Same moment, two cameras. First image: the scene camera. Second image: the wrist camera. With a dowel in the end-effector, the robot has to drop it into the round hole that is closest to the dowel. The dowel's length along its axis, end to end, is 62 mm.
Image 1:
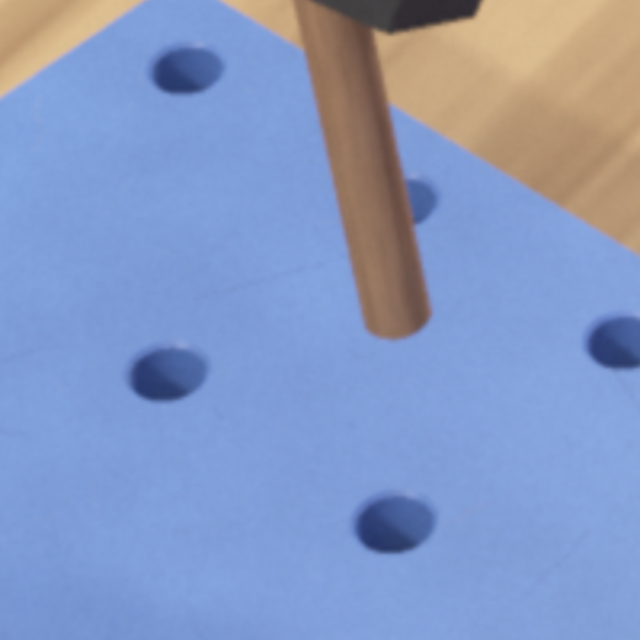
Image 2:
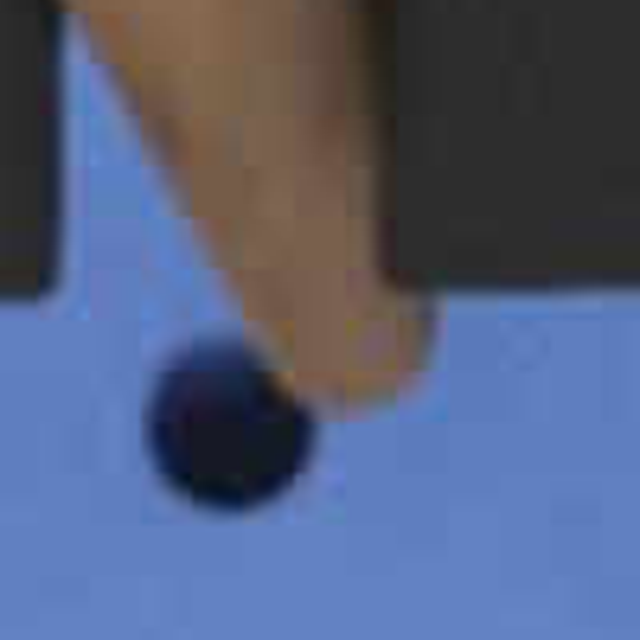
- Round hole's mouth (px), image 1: (394, 521)
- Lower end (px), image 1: (398, 321)
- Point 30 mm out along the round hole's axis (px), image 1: (366, 310)
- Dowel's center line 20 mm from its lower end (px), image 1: (365, 163)
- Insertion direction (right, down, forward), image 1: [-0.04, 0.76, 0.65]
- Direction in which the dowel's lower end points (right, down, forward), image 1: [0.04, 0.80, 0.60]
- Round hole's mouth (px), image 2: (232, 423)
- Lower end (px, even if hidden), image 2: (348, 325)
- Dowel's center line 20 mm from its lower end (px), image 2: (311, 222)
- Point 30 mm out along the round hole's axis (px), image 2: (234, 324)
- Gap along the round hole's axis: 30.9 mm
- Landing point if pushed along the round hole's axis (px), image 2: (323, 427)
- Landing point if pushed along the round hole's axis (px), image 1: (426, 539)

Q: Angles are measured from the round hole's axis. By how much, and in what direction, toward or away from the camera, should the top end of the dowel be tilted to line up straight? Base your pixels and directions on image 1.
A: 4° toward the camera

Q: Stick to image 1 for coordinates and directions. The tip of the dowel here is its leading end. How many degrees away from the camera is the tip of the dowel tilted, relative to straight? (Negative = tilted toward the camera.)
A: -4°

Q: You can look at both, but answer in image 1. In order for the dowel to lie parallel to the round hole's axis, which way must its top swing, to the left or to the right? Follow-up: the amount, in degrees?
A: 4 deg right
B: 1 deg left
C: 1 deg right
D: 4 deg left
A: A

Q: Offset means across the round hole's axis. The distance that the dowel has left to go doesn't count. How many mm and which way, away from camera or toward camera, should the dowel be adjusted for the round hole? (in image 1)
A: 3.1 mm away from the camera.

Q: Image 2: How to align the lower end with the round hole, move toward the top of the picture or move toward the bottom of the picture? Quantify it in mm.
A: 0.2 mm up
